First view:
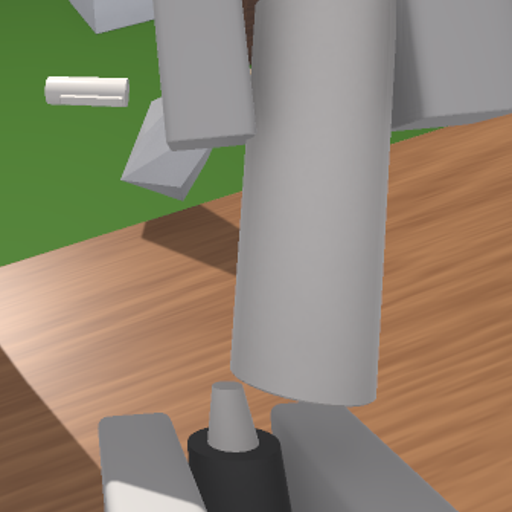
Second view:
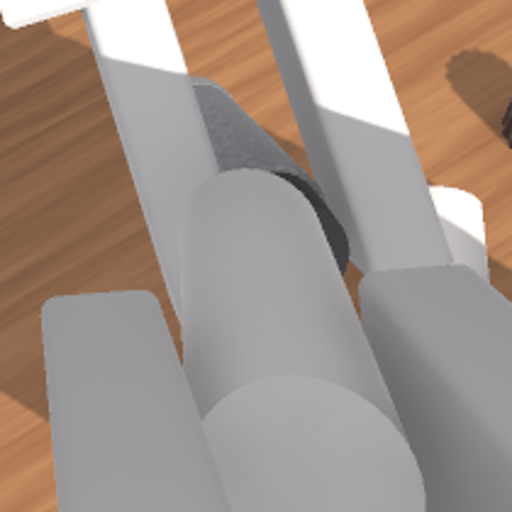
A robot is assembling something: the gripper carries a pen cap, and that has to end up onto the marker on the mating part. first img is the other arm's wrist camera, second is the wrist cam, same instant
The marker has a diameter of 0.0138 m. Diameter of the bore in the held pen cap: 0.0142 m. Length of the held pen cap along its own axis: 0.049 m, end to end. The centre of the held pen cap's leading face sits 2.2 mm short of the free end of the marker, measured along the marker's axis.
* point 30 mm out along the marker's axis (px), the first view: [205, 171]
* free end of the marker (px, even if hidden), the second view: [321, 274]
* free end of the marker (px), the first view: [227, 385]
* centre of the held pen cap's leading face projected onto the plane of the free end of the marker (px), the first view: [301, 399]

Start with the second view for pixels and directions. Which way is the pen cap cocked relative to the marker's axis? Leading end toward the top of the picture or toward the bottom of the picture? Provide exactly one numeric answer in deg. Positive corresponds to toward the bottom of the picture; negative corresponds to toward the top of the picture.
-1

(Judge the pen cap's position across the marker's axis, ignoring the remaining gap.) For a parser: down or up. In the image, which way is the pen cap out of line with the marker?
up
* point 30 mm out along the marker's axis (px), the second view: [425, 407]
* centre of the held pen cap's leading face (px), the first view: [299, 382]
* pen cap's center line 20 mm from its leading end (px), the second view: [265, 313]
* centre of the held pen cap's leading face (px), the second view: [250, 237]
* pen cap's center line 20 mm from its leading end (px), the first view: [309, 224]

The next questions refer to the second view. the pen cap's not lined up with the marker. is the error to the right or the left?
to the left

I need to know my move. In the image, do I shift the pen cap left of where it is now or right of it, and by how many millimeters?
Right of it, 9.4 mm
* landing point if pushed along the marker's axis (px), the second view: [245, 231]

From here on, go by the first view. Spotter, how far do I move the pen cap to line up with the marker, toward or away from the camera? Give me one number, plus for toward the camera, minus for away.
-5.5 mm
